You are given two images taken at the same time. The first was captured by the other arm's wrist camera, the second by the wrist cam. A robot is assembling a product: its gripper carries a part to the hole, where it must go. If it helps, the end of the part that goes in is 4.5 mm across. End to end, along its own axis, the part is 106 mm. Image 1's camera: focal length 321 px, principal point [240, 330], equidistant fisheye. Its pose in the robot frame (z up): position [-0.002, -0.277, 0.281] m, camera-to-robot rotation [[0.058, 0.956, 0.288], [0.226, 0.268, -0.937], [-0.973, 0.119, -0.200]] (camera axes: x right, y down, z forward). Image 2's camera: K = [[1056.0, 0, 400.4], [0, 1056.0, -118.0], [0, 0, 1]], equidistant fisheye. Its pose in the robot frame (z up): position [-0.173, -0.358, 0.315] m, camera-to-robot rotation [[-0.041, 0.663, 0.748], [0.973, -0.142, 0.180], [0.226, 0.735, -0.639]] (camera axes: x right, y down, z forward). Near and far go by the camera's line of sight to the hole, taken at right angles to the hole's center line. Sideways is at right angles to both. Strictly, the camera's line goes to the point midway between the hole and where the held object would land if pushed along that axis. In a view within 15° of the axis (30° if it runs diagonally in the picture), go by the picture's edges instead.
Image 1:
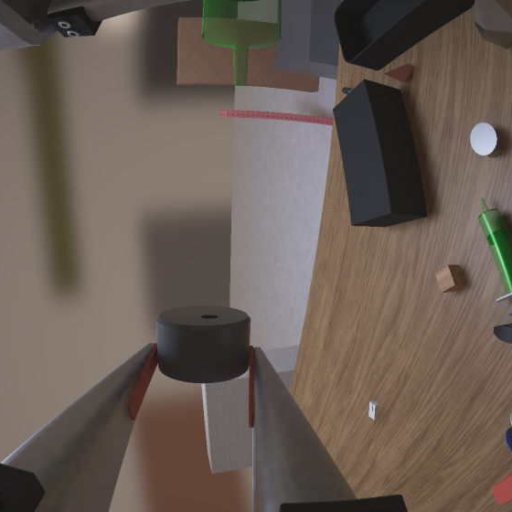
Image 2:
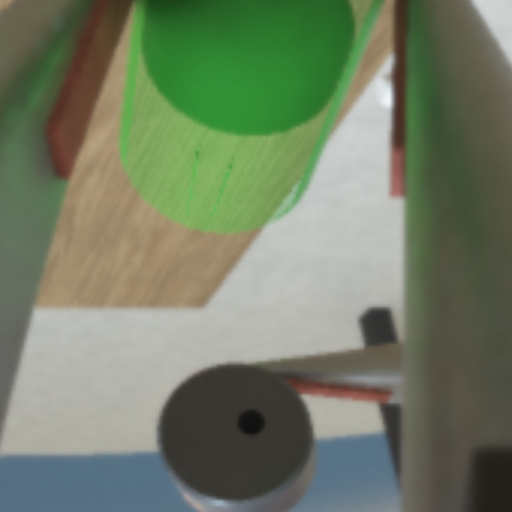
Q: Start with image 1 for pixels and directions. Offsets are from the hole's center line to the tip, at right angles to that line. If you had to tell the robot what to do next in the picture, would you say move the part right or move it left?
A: I'd say move it left.
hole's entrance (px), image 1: [209, 316]
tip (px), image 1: [240, 84]
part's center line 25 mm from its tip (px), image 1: [242, 14]
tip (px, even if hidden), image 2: [201, 208]
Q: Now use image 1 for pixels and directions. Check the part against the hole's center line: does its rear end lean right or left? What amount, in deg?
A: left, 1.2°
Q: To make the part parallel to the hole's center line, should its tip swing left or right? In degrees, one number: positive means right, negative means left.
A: -1.2
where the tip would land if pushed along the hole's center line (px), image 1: [233, 317]
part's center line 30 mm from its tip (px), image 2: [234, 79]
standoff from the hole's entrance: 69.8 mm
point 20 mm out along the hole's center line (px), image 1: [210, 247]
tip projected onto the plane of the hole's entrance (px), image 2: [254, 388]
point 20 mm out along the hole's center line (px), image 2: [238, 387]
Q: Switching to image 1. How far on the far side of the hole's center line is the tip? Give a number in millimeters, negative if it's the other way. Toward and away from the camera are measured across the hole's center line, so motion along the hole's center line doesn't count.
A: -0.5
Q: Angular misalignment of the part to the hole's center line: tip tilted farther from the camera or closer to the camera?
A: farther
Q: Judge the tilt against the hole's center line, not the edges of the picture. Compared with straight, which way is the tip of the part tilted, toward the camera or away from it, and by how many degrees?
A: Away from the camera, 14.1°
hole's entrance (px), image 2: [251, 422]
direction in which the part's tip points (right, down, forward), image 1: [-0.02, 0.87, 0.50]
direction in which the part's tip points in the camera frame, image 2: [-0.26, 0.70, 0.67]
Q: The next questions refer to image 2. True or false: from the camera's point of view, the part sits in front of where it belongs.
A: False
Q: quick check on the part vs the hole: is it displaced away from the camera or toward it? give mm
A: away from the camera, 6.4 mm
